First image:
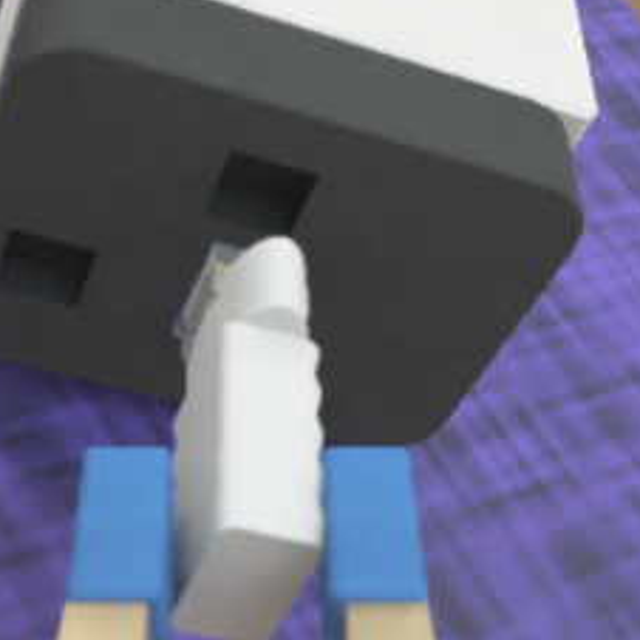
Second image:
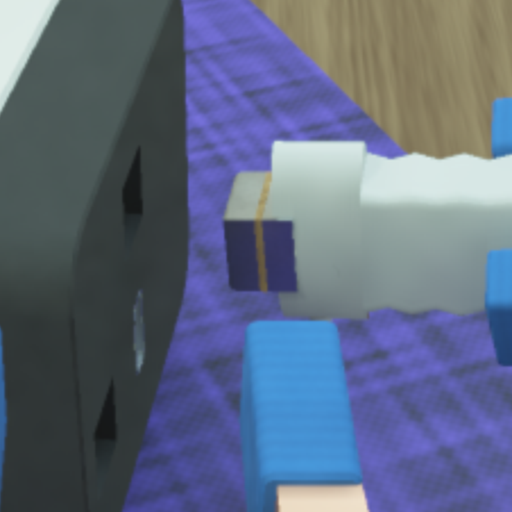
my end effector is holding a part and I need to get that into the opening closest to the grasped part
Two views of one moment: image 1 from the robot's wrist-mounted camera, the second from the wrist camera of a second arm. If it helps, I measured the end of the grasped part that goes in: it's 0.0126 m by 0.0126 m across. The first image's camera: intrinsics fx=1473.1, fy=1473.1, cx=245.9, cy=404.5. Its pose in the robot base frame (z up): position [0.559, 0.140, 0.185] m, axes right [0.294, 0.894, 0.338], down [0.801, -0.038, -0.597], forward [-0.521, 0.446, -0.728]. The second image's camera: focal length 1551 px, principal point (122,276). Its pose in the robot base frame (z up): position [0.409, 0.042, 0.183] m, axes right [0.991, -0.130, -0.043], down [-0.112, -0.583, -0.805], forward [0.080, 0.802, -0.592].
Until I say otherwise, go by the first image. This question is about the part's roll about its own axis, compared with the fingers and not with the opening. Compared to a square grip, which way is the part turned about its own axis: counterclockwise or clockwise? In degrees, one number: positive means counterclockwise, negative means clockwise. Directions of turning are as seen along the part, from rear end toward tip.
-20
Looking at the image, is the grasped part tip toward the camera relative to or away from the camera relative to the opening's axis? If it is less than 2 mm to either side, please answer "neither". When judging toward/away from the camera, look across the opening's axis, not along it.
Away
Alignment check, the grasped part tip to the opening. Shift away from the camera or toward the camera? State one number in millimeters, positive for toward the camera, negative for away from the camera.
2.4
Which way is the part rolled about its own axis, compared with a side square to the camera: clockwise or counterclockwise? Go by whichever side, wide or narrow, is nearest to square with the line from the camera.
Clockwise
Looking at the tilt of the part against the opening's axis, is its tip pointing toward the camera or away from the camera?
Away
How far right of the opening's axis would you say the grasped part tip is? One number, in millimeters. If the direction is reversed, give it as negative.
-1.9
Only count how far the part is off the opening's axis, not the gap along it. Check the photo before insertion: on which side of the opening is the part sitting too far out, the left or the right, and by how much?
The left, 1.9 mm
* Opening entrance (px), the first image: (260,196)
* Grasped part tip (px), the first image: (244,286)
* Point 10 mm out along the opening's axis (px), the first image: (259,246)
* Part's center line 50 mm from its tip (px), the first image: (243,587)
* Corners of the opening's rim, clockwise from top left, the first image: (231,149), (320,175), (287,239), (201,216)
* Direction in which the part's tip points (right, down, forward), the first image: [0.00, -0.72, 0.70]
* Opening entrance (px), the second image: (132,202)
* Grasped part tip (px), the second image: (232,230)
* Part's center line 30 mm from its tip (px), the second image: (439,235)
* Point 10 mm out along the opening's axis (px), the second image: (198,207)
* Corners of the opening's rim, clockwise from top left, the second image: (139,143), (142,214), (125,263), (122,189)
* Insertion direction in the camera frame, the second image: [-0.98, -0.09, 0.19]
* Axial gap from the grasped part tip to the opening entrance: 15.2 mm
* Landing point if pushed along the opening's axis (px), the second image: (132,222)
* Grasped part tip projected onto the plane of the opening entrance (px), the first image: (246,208)
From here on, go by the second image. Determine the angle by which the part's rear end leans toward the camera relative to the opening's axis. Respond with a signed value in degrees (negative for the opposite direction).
3
